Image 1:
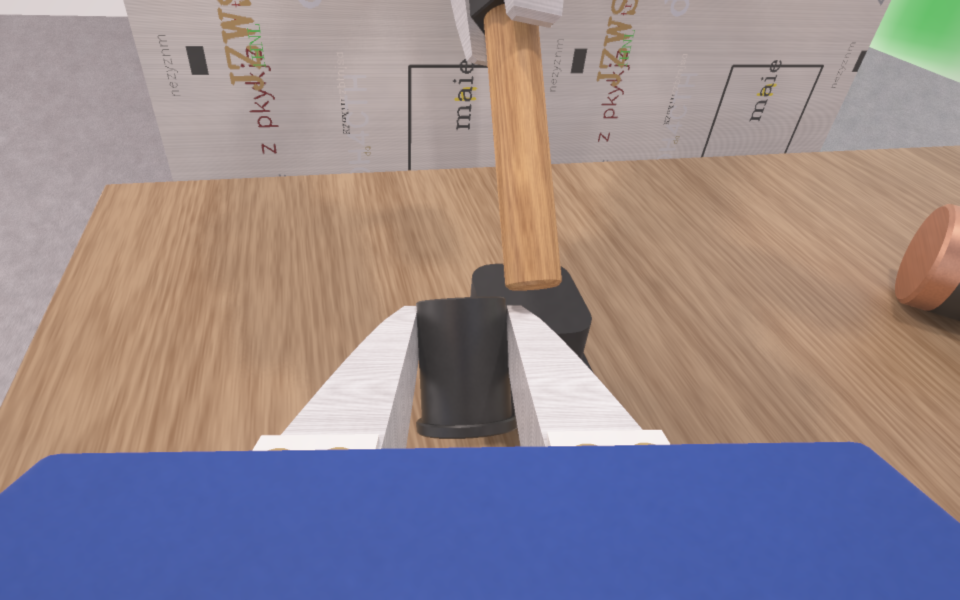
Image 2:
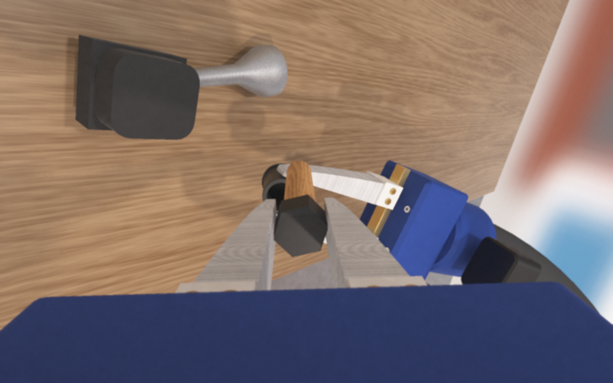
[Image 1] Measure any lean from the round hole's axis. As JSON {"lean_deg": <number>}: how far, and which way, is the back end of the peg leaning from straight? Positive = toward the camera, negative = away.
{"lean_deg": -3}
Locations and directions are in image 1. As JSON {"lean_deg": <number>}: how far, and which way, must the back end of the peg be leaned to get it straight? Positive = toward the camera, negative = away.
{"lean_deg": 3}
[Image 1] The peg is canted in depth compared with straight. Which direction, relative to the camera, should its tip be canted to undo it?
Away from the camera
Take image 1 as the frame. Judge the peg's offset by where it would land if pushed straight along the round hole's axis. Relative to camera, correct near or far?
Far
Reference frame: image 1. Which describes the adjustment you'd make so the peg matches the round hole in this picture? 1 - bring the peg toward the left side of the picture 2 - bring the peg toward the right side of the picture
1
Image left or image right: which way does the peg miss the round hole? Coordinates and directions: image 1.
Image right
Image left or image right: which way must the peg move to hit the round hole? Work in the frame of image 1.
Image left
